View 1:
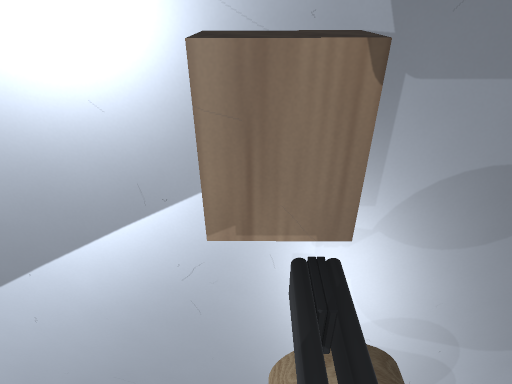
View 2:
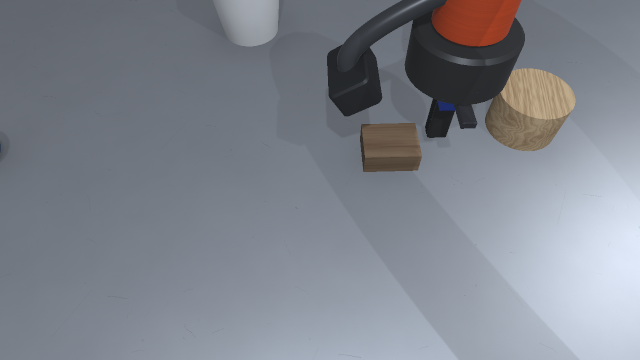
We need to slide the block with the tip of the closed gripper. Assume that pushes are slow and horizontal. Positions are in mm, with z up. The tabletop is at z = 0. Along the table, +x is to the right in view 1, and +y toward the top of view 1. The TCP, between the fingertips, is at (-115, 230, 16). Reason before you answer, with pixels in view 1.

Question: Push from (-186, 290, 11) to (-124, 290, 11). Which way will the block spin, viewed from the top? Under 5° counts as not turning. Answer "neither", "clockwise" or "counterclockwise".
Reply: Center of mass: (280, 140)
Path: (4, 54) to (293, 53)
Looking along the push, its line passes 20 mm left of the center of mass.
Pushing on the left turns it clockwise.
Answer: clockwise
